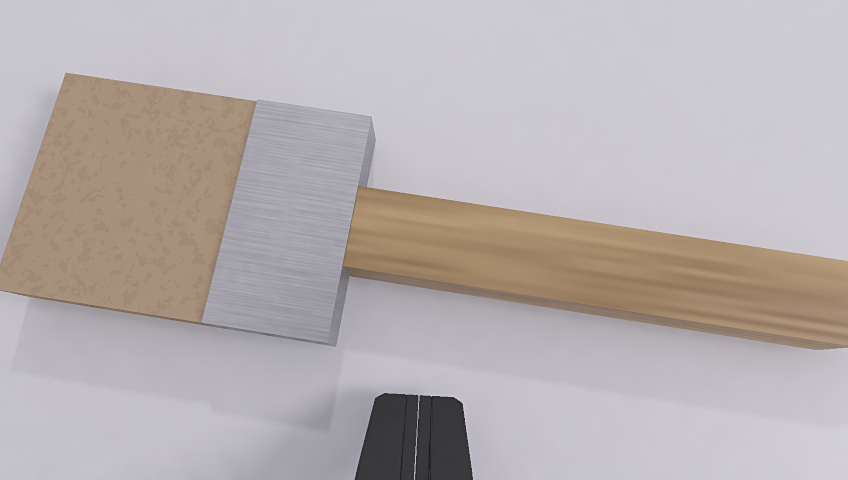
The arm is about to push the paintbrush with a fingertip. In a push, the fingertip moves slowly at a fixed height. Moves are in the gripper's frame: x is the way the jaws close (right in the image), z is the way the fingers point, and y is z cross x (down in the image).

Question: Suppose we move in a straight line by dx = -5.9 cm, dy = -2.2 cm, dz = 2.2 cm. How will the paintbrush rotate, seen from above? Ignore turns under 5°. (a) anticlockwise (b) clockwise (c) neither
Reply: b

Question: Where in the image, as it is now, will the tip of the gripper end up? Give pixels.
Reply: (162, 241)

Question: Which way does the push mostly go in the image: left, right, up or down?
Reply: left

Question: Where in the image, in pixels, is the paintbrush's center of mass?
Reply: (354, 232)
